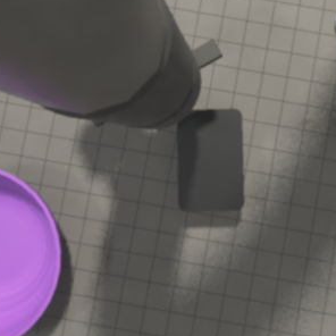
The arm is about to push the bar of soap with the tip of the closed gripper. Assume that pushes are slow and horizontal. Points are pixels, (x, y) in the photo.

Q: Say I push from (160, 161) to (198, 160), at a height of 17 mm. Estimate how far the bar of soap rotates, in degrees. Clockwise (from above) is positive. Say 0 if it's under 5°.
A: 0
